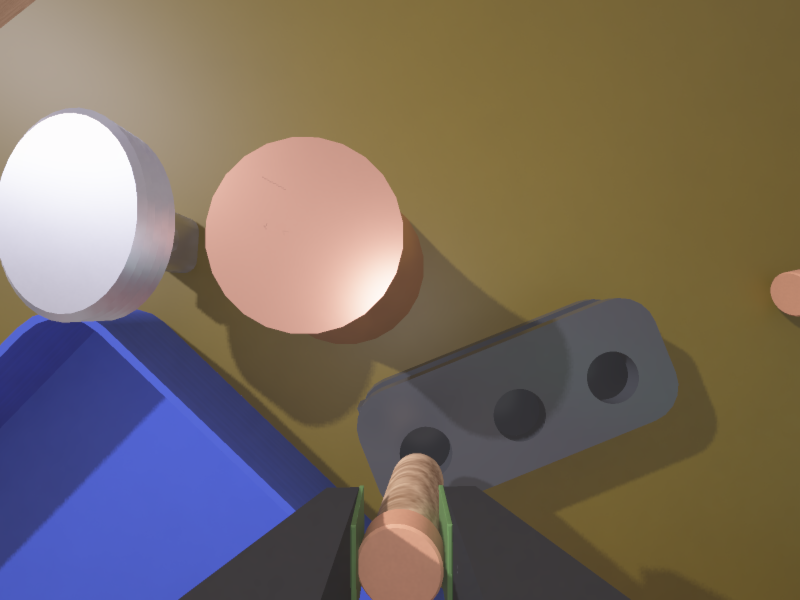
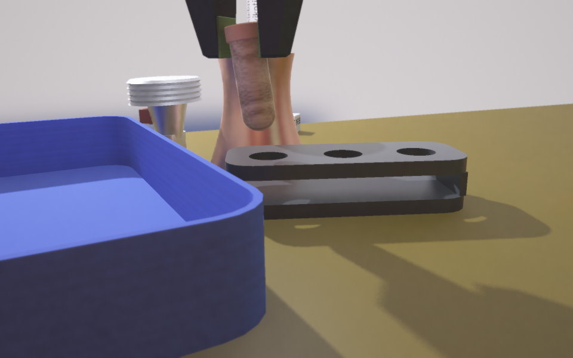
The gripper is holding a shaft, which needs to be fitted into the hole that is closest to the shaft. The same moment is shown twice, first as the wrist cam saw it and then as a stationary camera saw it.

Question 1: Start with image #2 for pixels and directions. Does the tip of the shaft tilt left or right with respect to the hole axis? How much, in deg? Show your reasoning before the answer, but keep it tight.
Tip at [261, 130]
30 mm back along its center line: [249, 60]
If it were straight, that would be at [259, 59]
The difference has a component of 9.5 px left
At about 2.37 px/mm, that's 9.5 / 2.37 = 4.0 mm
Its rear end leans asin(4.0 / 30) = 8° that way, so its tip points right
Final answer: Right, 8 degrees
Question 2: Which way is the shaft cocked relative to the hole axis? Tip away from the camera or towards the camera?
Towards
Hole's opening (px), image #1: [426, 453]
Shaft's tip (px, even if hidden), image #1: [419, 470]
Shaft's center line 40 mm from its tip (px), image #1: [402, 554]
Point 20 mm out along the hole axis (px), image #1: [430, 479]
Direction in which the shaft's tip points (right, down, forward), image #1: [0.13, -0.01, 0.99]
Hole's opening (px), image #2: [268, 155]
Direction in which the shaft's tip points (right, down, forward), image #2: [0.15, 0.96, 0.24]
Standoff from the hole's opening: 11.5 mm
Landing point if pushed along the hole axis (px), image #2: [262, 156]
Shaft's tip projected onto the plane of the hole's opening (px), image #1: [418, 456]
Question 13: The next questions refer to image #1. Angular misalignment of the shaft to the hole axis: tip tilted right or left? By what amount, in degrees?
Right, 8 degrees
